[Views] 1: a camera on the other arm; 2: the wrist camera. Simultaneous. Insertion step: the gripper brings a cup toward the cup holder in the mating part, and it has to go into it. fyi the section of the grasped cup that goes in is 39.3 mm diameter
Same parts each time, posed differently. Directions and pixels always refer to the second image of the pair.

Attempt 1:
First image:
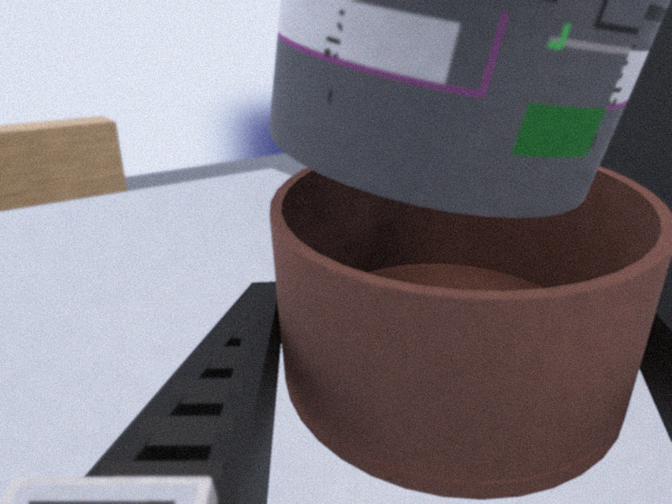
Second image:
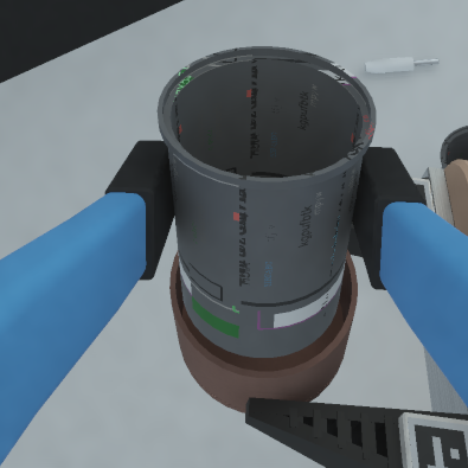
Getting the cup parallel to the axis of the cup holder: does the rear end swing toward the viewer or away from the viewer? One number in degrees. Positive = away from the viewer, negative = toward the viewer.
-11.2
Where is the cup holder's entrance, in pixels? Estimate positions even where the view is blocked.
(263, 278)

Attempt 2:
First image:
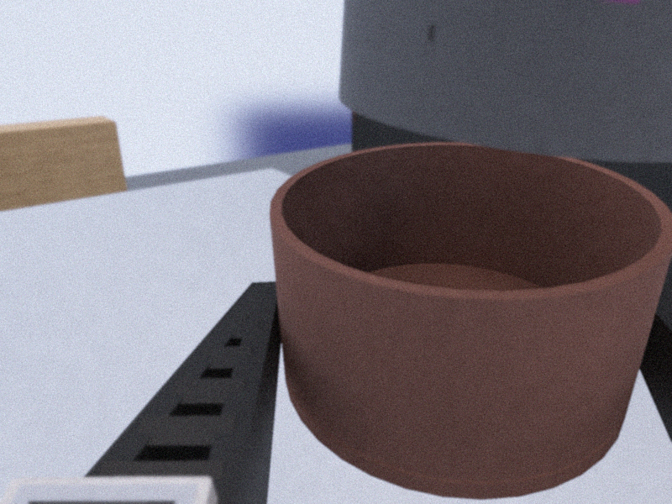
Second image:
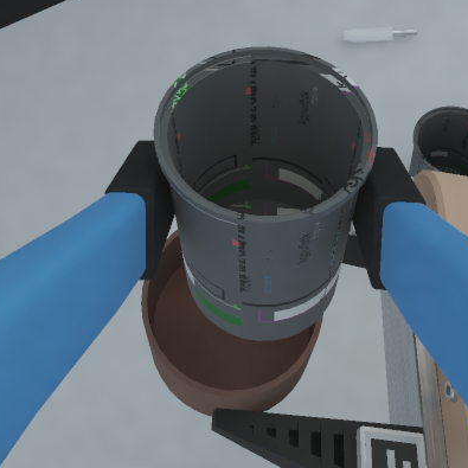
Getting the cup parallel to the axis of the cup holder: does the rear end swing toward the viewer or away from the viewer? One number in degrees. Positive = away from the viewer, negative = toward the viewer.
-5.9
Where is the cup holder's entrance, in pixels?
(232, 295)

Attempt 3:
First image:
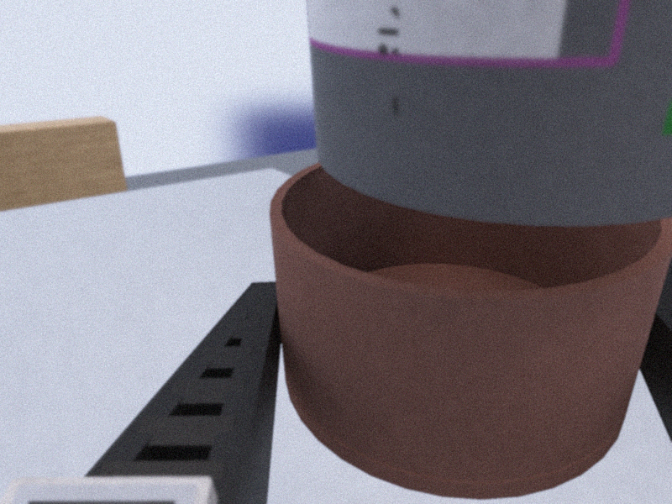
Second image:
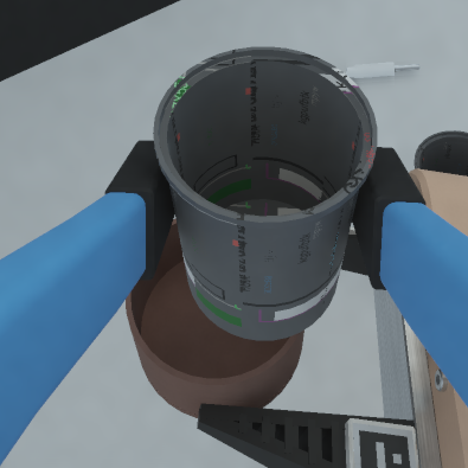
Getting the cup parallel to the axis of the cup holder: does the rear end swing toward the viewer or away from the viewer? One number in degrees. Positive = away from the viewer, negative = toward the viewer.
+0.1
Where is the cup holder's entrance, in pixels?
(216, 287)

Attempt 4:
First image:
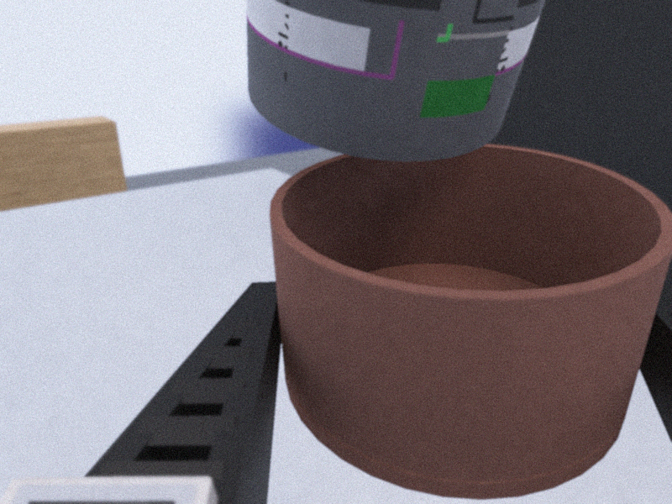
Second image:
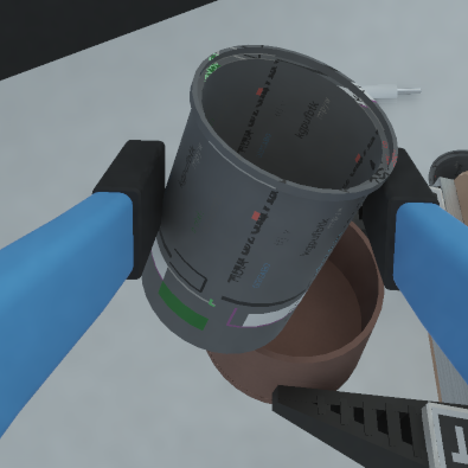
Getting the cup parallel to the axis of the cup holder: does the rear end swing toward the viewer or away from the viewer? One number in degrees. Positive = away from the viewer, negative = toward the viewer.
-9.5
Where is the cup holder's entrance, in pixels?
(293, 269)
